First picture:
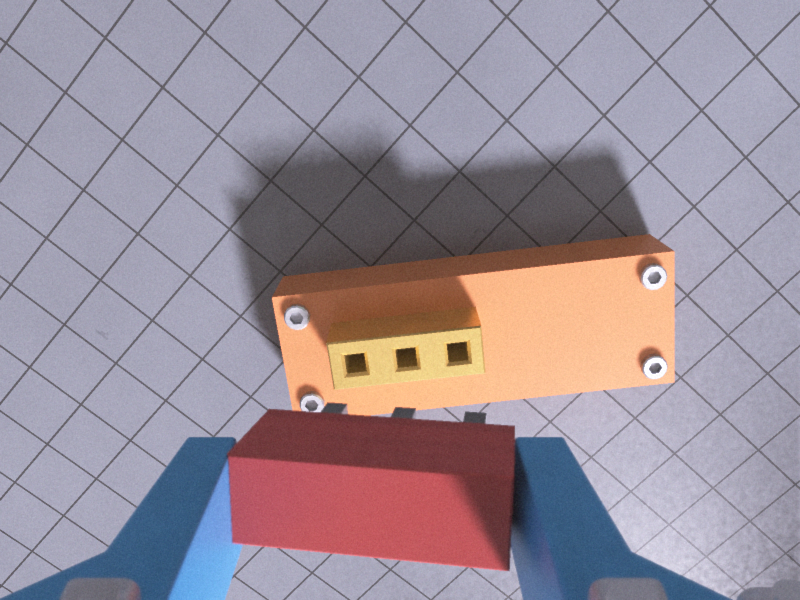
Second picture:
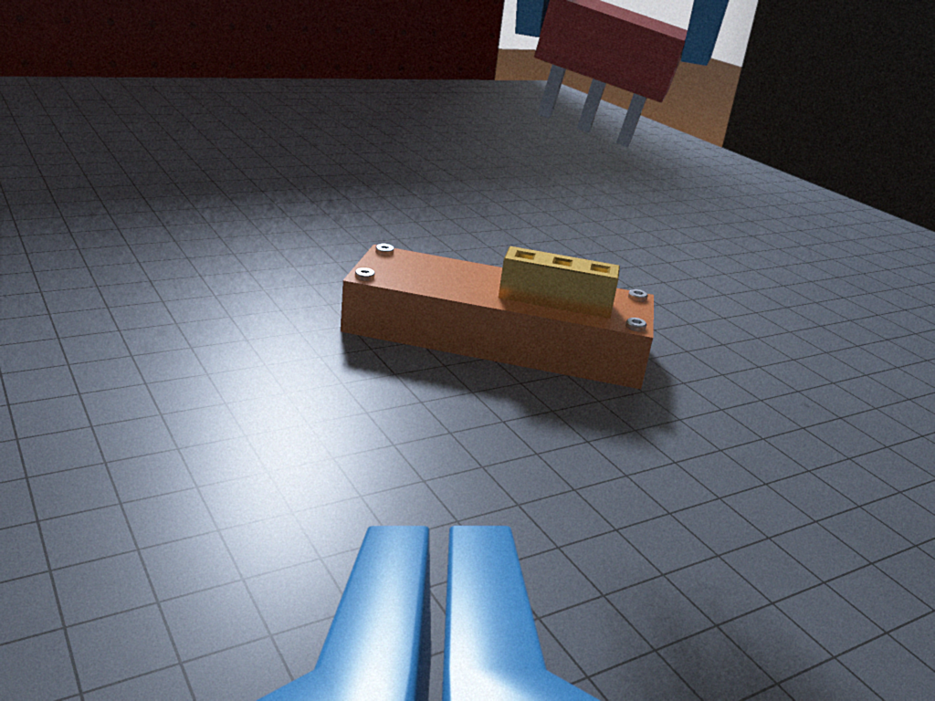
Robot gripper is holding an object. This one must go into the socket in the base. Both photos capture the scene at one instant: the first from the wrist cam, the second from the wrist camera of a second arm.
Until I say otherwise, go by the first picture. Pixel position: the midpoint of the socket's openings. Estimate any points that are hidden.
x=406, y=358
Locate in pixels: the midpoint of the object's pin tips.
x=405, y=417
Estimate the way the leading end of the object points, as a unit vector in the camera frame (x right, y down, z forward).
[0.16, -0.21, 0.96]
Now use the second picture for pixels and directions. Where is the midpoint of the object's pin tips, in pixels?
x=583, y=129
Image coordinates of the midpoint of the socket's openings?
x=562, y=261
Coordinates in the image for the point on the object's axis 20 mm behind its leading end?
x=606, y=61
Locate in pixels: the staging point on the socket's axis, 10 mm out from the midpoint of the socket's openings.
x=567, y=231
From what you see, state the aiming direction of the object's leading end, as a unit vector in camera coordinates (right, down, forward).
[-0.24, 0.79, 0.57]
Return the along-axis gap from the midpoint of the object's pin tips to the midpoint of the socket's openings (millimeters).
43.6
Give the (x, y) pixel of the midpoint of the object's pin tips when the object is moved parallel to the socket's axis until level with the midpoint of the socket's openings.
x=559, y=269
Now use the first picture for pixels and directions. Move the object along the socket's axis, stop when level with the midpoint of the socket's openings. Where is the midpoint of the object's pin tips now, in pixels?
x=404, y=328
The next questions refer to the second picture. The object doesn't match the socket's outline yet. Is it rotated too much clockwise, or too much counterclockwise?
It's rotated too much clockwise.
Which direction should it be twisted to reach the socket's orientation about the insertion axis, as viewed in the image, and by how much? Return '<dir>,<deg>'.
counterclockwise,7
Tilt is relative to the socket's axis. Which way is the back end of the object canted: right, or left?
It's canted right.
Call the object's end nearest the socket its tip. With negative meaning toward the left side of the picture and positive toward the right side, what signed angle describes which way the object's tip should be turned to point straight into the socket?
+8°
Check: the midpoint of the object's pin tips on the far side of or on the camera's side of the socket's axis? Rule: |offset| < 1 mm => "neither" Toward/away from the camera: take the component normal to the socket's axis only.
camera's side
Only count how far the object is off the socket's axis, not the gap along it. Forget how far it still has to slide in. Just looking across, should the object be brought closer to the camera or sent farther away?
farther away
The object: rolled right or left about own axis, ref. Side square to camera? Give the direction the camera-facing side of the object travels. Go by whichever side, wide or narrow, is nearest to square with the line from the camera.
left
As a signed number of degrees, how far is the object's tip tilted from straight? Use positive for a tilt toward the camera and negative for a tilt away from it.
-7°
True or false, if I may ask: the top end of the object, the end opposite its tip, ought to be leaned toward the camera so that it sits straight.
False
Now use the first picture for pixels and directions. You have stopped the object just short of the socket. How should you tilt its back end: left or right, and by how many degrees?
Right, 9°
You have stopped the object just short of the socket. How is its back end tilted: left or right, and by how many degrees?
Left, 9°
